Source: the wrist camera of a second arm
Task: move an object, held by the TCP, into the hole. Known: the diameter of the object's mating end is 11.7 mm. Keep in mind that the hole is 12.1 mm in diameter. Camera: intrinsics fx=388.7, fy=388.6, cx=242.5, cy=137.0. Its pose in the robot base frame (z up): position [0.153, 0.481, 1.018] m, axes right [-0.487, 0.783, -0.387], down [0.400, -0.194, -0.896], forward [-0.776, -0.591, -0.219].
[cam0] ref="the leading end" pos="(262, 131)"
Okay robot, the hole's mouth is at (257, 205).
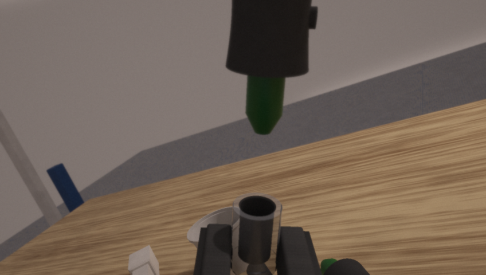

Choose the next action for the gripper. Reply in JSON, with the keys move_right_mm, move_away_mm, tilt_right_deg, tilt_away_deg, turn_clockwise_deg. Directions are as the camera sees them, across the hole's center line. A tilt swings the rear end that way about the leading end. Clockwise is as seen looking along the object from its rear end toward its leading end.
{"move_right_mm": 0.0, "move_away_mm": 0.0, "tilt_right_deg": 0, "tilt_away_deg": 0, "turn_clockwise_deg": 0}
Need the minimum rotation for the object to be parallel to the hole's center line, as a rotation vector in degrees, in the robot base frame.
[0, 0, 0]
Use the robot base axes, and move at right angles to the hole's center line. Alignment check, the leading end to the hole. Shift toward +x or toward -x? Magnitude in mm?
0.0 mm
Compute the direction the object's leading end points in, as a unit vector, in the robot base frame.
[0.08, -0.45, -0.89]
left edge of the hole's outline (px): (240, 204)
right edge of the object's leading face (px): (270, 132)
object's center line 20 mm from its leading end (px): (266, 70)
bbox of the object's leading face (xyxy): [254, 128, 270, 134]
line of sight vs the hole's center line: 57°
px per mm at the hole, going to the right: 2.9
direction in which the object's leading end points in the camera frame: [-0.04, 0.92, 0.39]
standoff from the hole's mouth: 28.1 mm
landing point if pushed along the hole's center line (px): (257, 205)
